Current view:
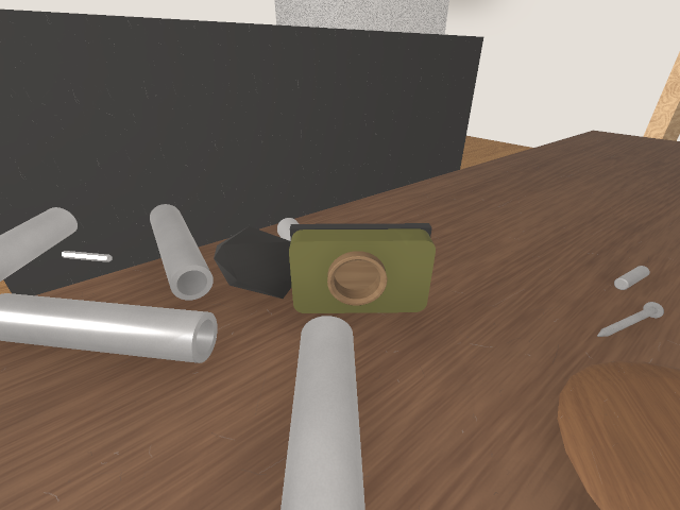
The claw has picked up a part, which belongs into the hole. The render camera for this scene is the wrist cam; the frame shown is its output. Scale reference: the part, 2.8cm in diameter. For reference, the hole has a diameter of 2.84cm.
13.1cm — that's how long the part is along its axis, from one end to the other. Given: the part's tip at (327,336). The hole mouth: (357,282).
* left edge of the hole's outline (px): (333,283)
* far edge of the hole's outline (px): (357,301)
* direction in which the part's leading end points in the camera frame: [-0.02, -0.50, 0.86]
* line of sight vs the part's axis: 43 degrees
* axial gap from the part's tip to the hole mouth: 32 mm
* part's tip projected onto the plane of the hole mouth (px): (327,299)
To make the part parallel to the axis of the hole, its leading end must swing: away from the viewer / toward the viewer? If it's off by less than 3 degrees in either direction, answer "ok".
ok
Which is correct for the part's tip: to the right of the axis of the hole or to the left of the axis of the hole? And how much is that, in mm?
left, 18 mm
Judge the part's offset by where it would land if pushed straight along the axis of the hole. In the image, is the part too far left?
Yes
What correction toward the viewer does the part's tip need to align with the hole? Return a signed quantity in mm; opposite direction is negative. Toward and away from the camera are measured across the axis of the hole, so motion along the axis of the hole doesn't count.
12
